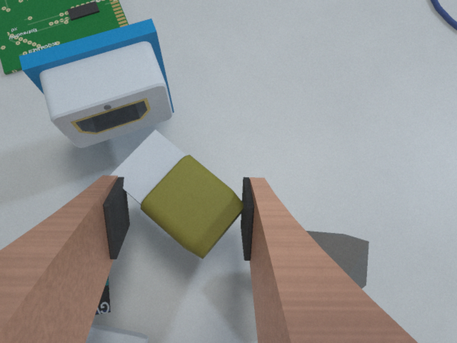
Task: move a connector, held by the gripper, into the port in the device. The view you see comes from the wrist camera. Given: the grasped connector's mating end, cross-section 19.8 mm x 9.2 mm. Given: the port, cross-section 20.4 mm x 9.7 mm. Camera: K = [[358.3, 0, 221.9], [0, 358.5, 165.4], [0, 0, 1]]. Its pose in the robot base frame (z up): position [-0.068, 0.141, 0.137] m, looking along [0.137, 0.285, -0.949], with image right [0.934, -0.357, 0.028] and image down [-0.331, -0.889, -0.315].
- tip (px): (135, 156)
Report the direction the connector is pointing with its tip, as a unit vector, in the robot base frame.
[-0.48, 0.87, 0.01]
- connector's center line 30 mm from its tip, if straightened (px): (164, 247)
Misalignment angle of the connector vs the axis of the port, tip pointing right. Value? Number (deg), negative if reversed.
-29
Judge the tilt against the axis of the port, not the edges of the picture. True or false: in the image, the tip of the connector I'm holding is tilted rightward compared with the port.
False
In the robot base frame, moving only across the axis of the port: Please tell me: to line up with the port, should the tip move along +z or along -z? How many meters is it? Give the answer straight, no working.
+z, 0.008 m
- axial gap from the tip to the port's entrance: 0.011 m
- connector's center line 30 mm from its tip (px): (207, 218)
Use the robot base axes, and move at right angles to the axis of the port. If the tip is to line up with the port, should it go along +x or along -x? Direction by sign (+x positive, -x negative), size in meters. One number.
-0.002
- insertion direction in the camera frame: [-0.36, -0.89, 0.29]
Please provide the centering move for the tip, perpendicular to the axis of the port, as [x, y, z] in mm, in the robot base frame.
[-1.7, 0.0, 7.9]
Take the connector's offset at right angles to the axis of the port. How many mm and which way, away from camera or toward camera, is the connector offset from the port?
8 mm away from the camera.
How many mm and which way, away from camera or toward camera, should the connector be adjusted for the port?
8 mm toward the camera.
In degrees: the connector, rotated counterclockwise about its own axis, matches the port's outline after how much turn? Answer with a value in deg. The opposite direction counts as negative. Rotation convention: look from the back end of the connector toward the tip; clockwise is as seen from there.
0
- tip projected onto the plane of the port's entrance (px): (125, 127)
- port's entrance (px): (114, 118)
